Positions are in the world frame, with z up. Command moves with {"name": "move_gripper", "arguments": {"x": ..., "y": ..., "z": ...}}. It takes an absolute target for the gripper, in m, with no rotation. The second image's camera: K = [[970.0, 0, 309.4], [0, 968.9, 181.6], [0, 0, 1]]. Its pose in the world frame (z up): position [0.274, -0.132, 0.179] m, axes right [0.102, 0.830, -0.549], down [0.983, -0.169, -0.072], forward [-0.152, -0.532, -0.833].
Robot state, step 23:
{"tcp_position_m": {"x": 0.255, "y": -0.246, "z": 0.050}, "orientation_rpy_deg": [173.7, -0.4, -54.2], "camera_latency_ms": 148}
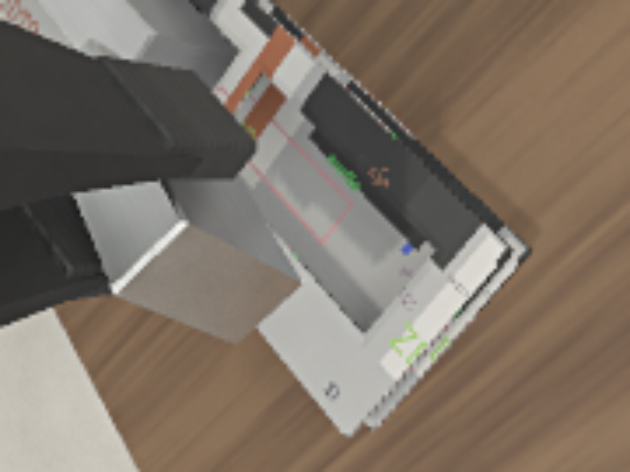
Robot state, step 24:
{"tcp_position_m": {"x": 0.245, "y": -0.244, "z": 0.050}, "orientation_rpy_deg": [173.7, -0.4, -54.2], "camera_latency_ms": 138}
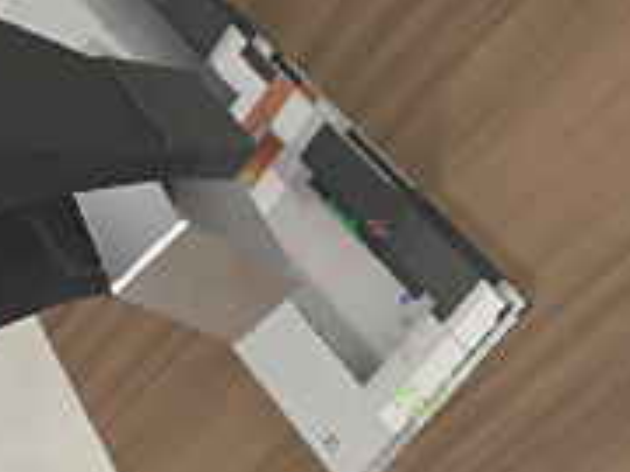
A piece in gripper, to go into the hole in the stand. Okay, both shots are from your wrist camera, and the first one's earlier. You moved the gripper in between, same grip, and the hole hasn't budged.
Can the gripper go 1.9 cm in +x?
{"name": "move_gripper", "arguments": {"x": 0.264, "y": -0.244, "z": 0.050}}
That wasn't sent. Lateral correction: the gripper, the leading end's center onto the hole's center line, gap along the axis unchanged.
{"name": "move_gripper", "arguments": {"x": 0.250, "y": -0.240, "z": 0.050}}
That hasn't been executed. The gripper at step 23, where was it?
{"x": 0.255, "y": -0.246, "z": 0.050}
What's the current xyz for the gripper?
{"x": 0.245, "y": -0.244, "z": 0.050}
